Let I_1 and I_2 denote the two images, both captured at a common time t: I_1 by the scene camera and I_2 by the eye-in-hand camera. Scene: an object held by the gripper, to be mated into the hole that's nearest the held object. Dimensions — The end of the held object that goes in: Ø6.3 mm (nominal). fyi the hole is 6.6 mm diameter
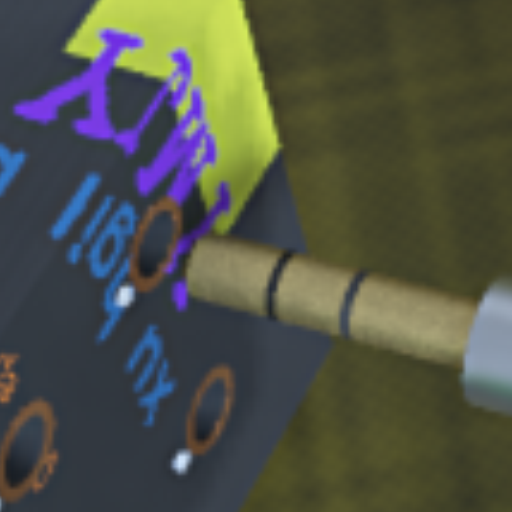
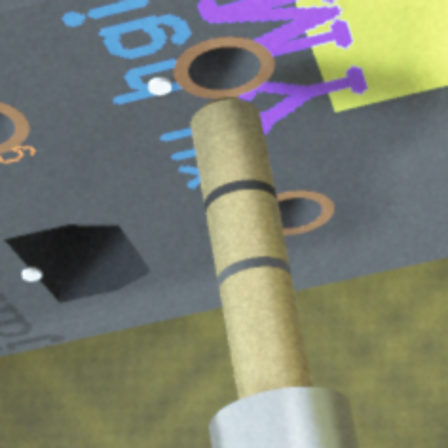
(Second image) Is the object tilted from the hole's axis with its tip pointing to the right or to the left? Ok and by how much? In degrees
left, 2 deg

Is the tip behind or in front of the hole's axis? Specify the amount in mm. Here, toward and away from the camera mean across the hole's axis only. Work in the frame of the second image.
behind, 0.1 mm

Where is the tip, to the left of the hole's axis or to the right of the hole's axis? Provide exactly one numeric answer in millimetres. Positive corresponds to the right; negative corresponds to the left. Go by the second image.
-0.5

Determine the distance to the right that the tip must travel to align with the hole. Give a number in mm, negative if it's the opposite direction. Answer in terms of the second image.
0.5
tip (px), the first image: (193, 261)
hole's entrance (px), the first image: (155, 244)
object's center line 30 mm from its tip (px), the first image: (490, 339)
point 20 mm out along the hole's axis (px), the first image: (346, 301)
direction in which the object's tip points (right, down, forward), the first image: [-0.95, -0.20, 0.24]
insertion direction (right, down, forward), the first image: [-0.94, -0.22, 0.26]
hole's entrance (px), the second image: (224, 68)
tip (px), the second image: (224, 111)
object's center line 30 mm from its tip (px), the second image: (280, 417)
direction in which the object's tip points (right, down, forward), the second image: [-0.18, -0.94, 0.29]
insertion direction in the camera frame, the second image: [-0.14, -0.95, 0.29]
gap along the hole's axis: 4.4 mm
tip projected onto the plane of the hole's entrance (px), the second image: (218, 70)
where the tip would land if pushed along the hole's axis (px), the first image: (152, 248)

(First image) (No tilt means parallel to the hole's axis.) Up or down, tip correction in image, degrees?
Up 2°
